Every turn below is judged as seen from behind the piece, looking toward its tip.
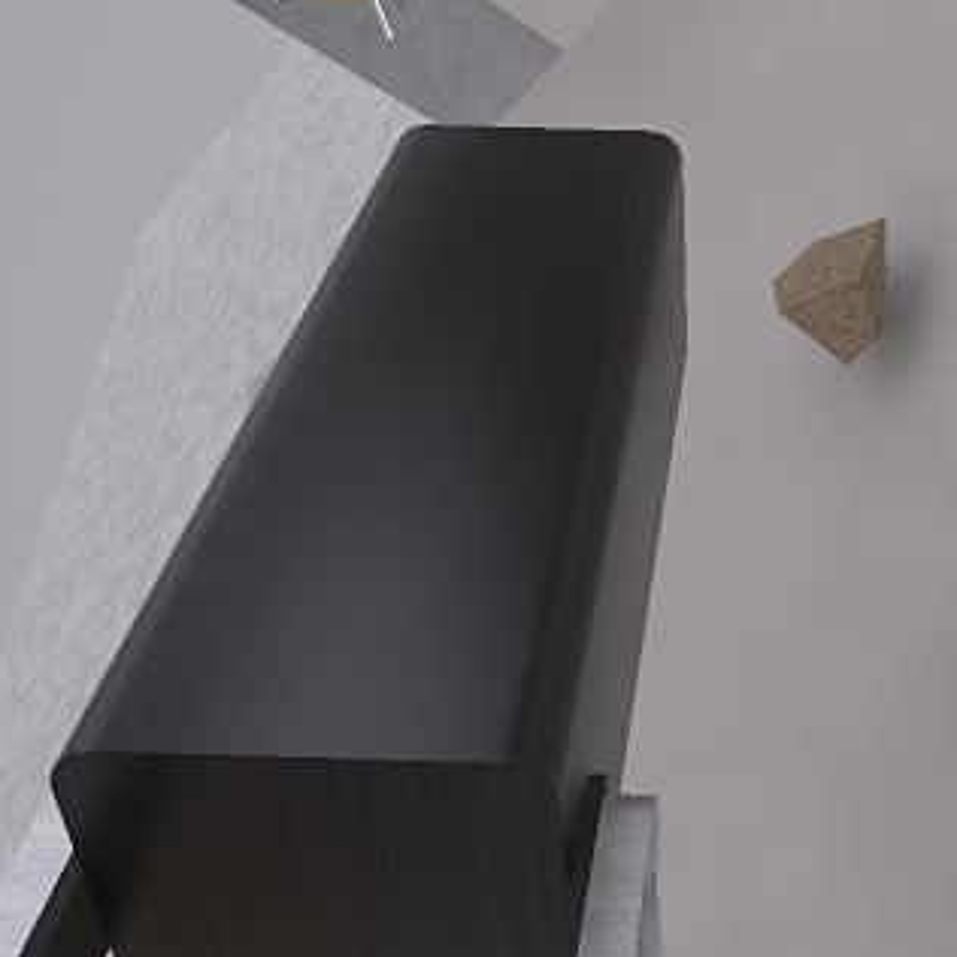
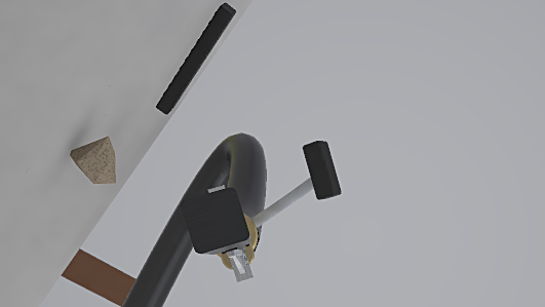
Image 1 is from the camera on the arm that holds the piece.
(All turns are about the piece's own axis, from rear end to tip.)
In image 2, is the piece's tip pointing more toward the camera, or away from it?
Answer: Toward
